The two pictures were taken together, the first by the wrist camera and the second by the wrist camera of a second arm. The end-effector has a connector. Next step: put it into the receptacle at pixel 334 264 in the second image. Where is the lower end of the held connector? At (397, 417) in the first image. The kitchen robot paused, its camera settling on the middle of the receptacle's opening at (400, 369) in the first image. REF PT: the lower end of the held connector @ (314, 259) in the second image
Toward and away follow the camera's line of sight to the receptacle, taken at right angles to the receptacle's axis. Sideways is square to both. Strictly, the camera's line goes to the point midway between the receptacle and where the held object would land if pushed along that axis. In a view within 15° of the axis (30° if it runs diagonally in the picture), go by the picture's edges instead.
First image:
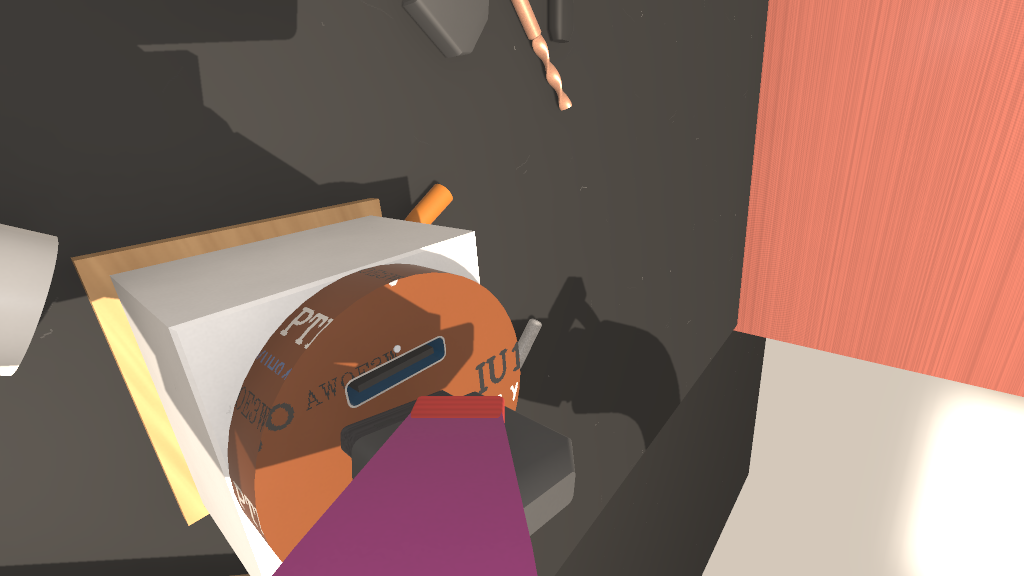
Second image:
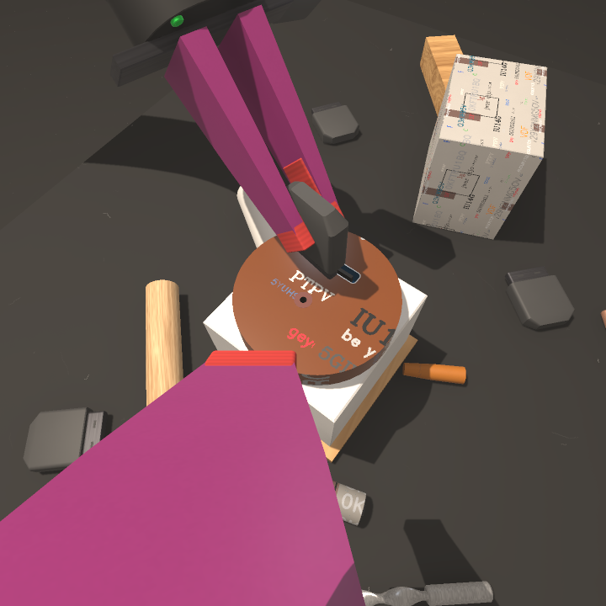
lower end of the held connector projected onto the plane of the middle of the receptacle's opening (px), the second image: (314, 267)

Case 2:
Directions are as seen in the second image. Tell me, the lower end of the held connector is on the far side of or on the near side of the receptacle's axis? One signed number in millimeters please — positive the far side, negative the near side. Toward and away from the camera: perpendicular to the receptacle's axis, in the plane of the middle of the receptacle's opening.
-1.9

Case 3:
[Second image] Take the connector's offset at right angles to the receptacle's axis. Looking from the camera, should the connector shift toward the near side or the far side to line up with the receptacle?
Far side
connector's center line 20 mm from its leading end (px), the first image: (447, 451)

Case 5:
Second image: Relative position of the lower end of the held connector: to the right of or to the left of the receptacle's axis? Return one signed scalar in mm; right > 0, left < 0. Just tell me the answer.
-10.8

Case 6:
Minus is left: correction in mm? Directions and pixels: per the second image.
10.8 mm
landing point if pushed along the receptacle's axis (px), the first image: (380, 407)

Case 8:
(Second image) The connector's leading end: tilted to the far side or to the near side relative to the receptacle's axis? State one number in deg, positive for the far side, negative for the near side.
-1

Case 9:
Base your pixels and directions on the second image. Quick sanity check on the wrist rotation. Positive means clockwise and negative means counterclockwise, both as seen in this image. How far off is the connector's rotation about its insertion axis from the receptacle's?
11°

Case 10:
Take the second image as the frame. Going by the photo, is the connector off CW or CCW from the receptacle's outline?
It's off 11° CW.
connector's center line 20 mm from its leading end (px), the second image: (313, 236)
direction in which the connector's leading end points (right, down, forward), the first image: [-0.74, -0.19, 0.65]
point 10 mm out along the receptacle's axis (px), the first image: (423, 380)
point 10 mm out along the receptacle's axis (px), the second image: (334, 254)
